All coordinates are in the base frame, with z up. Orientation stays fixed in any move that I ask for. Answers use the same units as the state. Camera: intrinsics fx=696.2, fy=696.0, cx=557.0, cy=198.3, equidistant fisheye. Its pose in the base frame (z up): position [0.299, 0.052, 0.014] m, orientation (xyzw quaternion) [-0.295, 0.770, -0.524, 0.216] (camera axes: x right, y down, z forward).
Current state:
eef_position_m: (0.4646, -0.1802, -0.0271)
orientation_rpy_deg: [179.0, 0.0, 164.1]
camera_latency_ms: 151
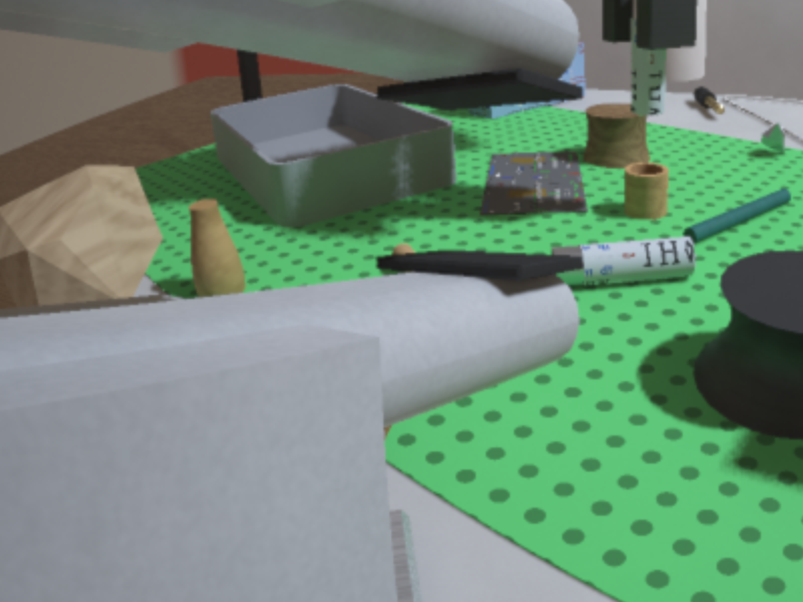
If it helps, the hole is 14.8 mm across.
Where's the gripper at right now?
(0.4646, -0.1802, -0.0271)

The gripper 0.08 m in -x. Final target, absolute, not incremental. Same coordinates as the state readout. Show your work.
Now at (0.4646, -0.1802, -0.0271)
Move by (-0.0800, 0.0000, 0.0000)
x: 0.4646 - 0.0800 = 0.3846
y: -0.1802 + 0.0000 = -0.1802
z: -0.0271 + 0.0000 = -0.0271
Answer: (0.3846, -0.1802, -0.0271)

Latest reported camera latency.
151 ms
